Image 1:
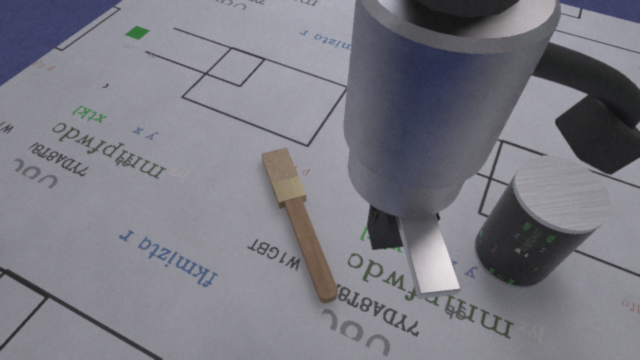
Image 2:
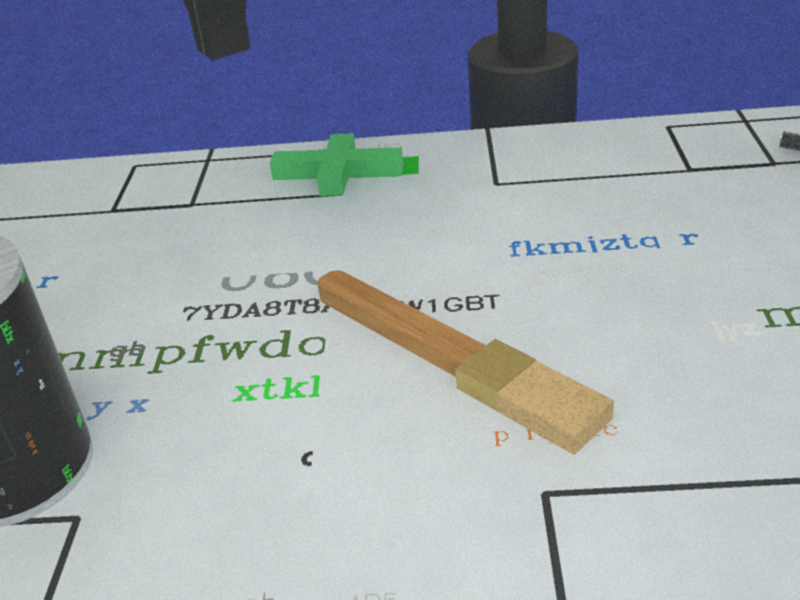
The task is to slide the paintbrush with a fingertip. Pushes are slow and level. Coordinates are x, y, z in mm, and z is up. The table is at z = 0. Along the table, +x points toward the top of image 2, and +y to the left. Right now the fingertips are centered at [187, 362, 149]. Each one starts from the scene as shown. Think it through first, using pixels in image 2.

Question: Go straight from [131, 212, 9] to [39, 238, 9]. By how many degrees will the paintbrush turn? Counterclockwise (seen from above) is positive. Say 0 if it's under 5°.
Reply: Center of mass: [461, 355]
Path: [545, 327] to [513, 459]
Looking along the push, its line passes 39 mm left of the center of mass.
Pushing on the left turns it clockwise.
Answer: -31

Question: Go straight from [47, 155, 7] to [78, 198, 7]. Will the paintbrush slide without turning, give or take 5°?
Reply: Center of mass: [461, 355]
Path: [700, 437] to [589, 396]
Looking along the push, its line passes 4 mm right of the center of mass.
That leaves almost no lever to turn it.
Answer: Yes.

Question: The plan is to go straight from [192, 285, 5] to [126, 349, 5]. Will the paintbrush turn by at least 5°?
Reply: Center of mass: [461, 355]
Path: [406, 275] to [285, 354]
Looking along the push, its line passes 73 mm right of the center of mass.
Pushing on the right turns it counterclockwise.
Answer: Yes.
